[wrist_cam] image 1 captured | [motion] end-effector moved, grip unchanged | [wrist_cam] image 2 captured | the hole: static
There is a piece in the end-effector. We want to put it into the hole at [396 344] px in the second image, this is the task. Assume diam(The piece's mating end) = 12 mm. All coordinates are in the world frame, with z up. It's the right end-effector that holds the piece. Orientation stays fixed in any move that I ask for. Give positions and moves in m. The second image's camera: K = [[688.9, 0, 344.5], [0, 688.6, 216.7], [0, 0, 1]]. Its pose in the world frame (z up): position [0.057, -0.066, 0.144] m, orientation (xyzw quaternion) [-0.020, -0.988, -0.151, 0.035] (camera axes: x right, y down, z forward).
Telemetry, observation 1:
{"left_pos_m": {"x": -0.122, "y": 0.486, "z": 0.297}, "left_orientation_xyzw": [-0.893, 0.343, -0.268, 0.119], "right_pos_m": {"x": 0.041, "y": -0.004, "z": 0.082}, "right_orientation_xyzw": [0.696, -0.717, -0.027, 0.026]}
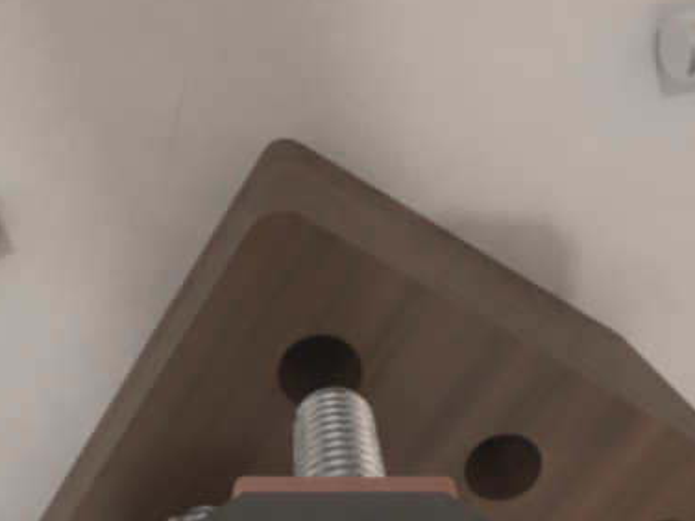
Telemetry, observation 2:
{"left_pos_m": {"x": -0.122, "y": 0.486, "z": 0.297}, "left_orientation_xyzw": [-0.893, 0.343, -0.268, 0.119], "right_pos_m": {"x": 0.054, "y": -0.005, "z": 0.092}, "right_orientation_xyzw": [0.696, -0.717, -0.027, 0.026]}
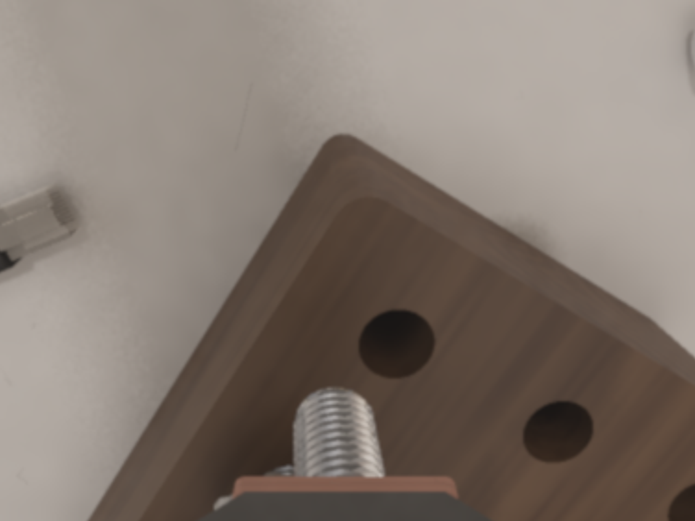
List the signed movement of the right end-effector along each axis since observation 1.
{"x": 0.013, "y": -0.001, "z": 0.010}
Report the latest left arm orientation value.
[-0.893, 0.343, -0.268, 0.119]
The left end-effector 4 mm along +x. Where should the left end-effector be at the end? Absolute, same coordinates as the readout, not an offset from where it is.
{"x": -0.118, "y": 0.486, "z": 0.297}
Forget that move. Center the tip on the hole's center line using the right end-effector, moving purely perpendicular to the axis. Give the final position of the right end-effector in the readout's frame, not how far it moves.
{"x": 0.042, "y": -0.010, "z": 0.092}
